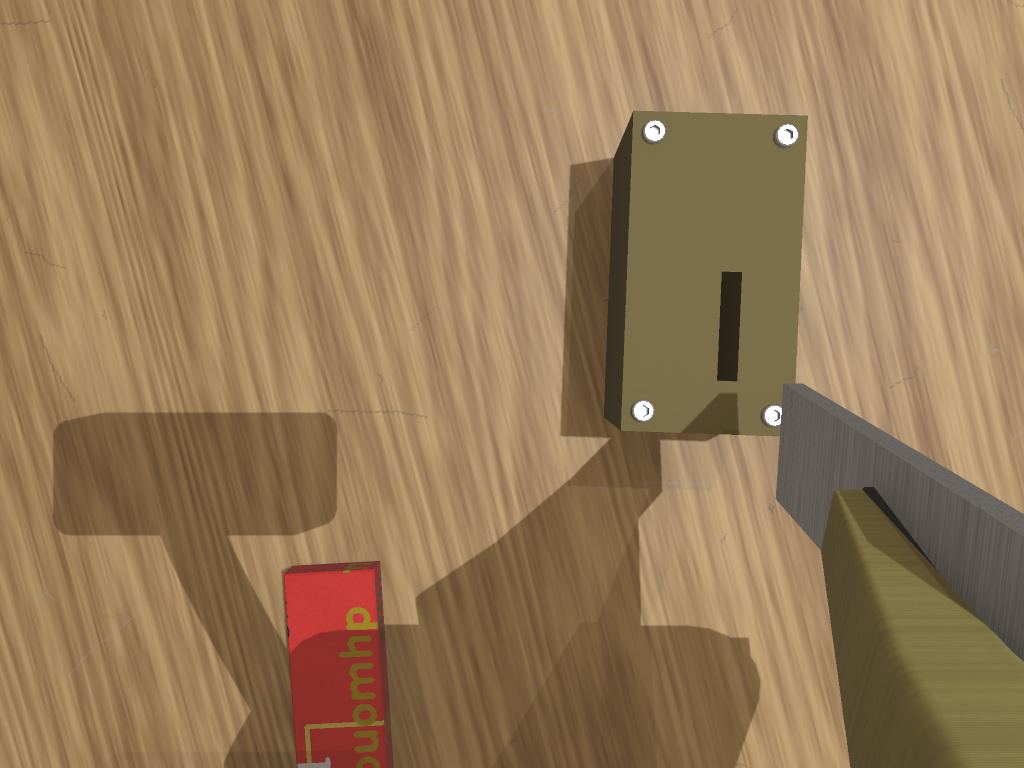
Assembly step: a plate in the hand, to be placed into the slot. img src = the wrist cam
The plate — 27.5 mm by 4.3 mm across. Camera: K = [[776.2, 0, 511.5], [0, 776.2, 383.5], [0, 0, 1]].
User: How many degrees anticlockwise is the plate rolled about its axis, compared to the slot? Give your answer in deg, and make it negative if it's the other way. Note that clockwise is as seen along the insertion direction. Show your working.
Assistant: Across its tip, its midline runs from [784, 498] to [792, 383]
Matched to the slot, that would run from [782, 498] to [794, 383]
So it's rolled about 2° anticlockwise
Answer: 2

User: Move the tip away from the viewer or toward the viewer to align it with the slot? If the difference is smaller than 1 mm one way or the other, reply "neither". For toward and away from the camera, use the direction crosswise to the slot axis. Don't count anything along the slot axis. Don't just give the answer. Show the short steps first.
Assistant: Tip at [788, 441], slot at [729, 326]
Gap along the axis ≈ 24.7 mm
Pushed straight in, it lands at [757, 431]
Its miss has a component of 37.8 px away from the viewer
Scale that way ≈ 3.85 px/mm
Offset = 37.8 / 3.85 = 9.8 mm
Answer: toward

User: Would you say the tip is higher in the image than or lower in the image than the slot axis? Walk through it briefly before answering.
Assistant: Tip at [788, 441], slot at [729, 326]
Gap along the axis ≈ 24.7 mm
Pushed straight in, it lands at [757, 431]
Its miss has a component of 102.5 px toward the bottom of the picture
Scale that way ≈ 3.83 px/mm
Offset = 102.5 / 3.83 = 26.8 mm
Answer: lower
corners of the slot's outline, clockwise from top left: [721, 271], [742, 272], [737, 381], [716, 380]
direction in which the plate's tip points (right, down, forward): [0.03, -0.20, 0.98]
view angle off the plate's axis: 24 deg
